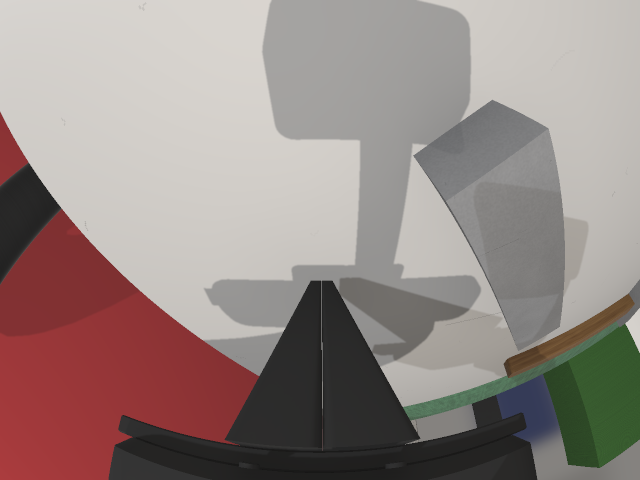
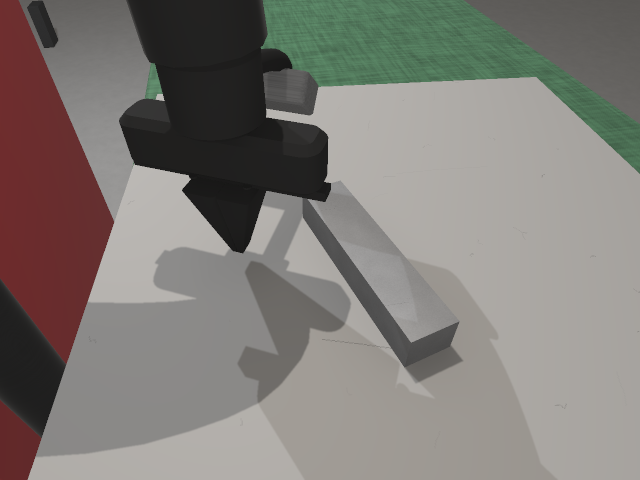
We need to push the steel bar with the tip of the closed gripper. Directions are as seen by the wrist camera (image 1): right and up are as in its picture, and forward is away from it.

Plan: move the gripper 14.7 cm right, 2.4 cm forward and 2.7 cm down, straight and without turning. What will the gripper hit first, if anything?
The steel bar
